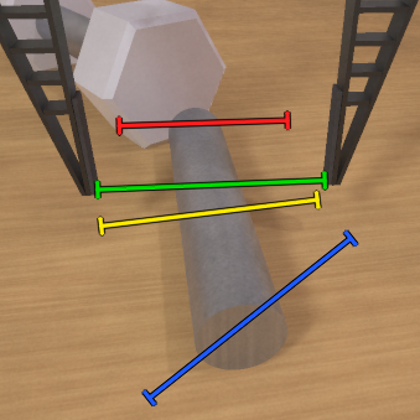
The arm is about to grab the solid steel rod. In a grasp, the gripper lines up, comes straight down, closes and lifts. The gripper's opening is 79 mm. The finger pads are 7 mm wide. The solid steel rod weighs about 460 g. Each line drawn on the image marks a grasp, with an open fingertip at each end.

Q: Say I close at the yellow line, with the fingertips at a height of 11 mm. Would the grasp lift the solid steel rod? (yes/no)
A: yes
